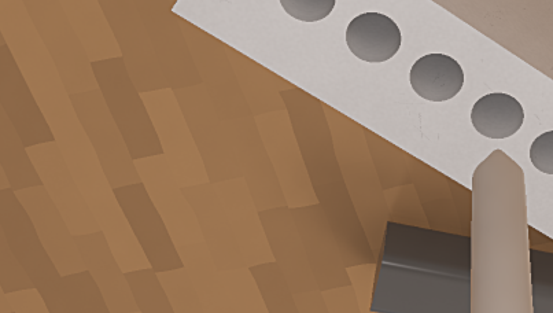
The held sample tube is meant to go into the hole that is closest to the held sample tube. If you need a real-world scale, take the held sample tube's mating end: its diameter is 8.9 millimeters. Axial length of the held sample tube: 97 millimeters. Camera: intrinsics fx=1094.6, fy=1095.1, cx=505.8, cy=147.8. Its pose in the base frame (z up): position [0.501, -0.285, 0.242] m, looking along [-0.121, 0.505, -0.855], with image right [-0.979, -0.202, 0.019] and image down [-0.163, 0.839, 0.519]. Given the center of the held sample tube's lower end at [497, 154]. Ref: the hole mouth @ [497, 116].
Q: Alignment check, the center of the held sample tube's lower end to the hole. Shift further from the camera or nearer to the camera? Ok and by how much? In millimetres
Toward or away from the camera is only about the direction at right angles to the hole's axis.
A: further, 4 mm
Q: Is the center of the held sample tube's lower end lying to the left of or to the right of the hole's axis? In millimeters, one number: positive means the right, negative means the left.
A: 0
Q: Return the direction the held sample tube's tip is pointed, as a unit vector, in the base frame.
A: [0.00, 0.00, -1.00]
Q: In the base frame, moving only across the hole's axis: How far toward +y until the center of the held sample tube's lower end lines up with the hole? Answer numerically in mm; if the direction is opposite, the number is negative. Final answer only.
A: 4
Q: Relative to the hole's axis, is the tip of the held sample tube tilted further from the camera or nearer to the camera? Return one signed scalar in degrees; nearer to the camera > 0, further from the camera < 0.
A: 0
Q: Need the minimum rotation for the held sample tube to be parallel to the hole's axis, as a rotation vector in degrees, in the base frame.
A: [0, 0, 0]
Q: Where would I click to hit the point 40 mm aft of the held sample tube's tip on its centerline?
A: [501, 301]
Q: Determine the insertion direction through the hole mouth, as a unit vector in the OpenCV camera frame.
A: [-0.02, -0.52, 0.85]
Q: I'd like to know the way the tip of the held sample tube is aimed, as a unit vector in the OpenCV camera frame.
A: [-0.02, -0.52, 0.85]
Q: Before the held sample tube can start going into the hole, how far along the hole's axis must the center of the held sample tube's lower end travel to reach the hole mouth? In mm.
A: 21 mm
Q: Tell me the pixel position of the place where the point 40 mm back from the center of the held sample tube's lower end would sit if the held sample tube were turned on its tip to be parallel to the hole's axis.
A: [501, 301]
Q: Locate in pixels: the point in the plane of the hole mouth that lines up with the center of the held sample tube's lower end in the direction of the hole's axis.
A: [496, 97]
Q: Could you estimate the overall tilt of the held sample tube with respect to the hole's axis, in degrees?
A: 0°
